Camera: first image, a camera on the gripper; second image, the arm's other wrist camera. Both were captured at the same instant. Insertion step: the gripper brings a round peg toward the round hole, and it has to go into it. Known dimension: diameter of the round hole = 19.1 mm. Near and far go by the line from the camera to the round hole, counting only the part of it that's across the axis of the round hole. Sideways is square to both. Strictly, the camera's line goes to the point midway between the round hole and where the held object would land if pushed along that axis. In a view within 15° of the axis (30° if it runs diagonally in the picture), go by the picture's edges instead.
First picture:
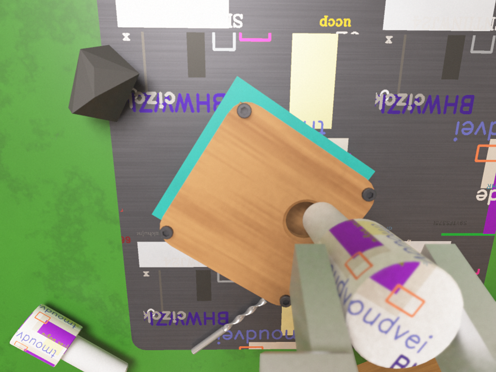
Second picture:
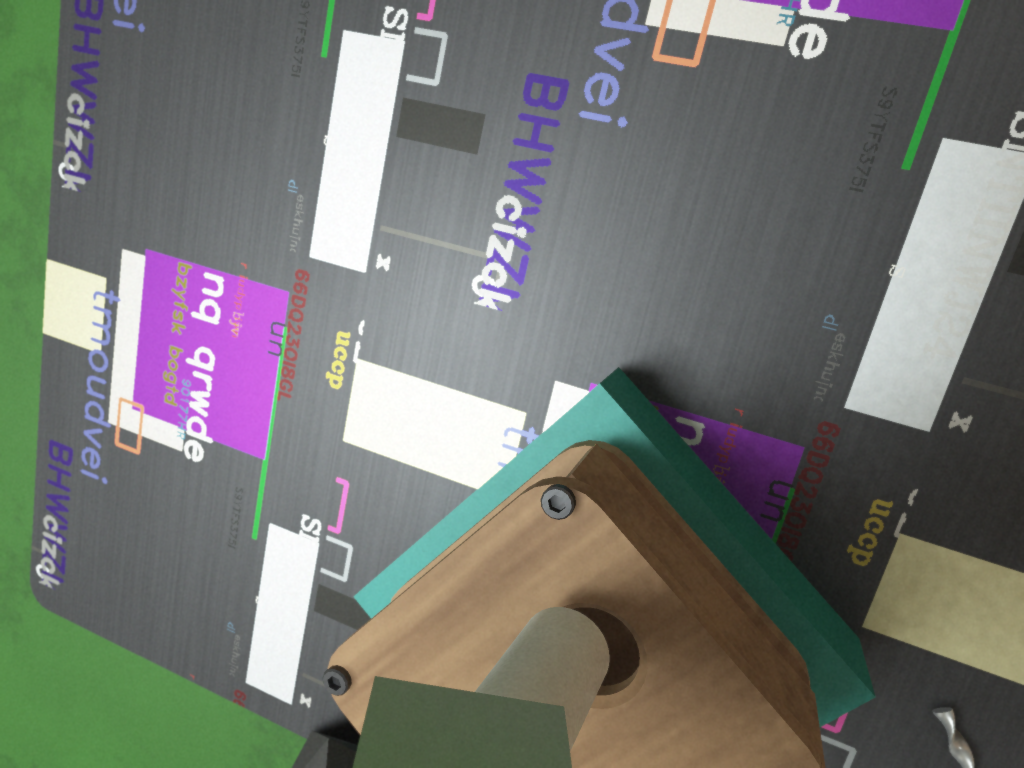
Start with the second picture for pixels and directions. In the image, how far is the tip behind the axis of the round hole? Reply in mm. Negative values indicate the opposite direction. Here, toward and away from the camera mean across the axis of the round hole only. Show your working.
The second picture: tip at (567, 647), round hole at (590, 656)
The first picture: tip at (320, 219), round hole at (305, 221)
Let g be the gap along the axis, d the offset away from the second picture's camera, and s the offset to the right in the second picture
s ≈ -4.7 mm
In the second picture it looks 0.3 mm out along the axis: 0.55 g + 0.83 d + 0.02 s = 0.3
In the first picture it looks 1.9 mm out along the axis: 0.41 g - 0.52 d + 0.75 s = 1.9
Solving: g = 7.5 mm, d = -4.5 mm
=> -4.5
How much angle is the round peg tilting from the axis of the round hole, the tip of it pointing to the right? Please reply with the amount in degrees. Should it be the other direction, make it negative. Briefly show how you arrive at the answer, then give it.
Tip at (567, 647)
10 mm back along its center line: (550, 674)
If it were straight, that would be at (552, 677)
The difference has a component of 3.4 px to the left
At about 5.88 px/mm, that's 3.4 / 5.88 = 0.6 mm
Its rear end leans asin(0.6 / 10) = 3° that way, so its tip points to the right
=> 3
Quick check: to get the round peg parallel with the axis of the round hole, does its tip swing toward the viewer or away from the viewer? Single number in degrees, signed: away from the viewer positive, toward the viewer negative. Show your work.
Tip at (567, 647)
10 mm back along its center line: (550, 674)
If it were straight, that would be at (552, 677)
The difference has a component of 1.3 px toward the viewer
At about 4.9 px/mm, that's 1.3 / 4.9 = 0.3 mm
Its rear end leans asin(0.3 / 10) = 2° that way, so its tip points away from the viewer
=> -2
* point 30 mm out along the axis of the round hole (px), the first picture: (320, 249)
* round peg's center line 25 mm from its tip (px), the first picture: (337, 238)
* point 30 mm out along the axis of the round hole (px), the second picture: (549, 758)
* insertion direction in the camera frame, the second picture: [0.32, -0.18, 0.93]
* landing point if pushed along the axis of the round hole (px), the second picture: (576, 626)
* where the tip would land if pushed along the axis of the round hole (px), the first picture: (316, 213)
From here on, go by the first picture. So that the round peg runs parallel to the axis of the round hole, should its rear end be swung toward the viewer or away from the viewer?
away
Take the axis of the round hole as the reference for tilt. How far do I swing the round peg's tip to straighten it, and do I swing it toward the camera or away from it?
2°, toward the camera
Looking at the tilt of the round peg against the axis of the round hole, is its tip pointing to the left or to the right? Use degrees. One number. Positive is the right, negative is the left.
-3
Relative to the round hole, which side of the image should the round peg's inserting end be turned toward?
Right
